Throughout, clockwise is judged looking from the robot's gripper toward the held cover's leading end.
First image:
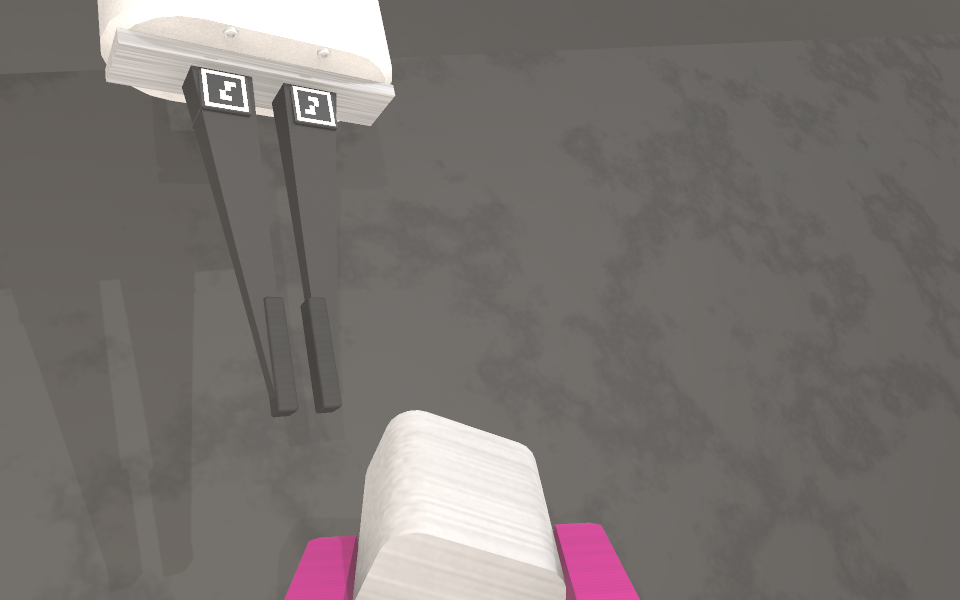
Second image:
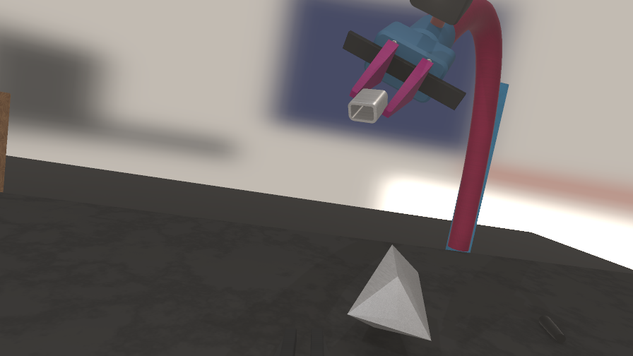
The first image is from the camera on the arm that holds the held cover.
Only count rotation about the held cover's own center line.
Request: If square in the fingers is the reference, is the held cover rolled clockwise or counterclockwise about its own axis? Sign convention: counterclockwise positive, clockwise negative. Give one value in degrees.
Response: -25
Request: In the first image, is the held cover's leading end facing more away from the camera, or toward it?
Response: Away
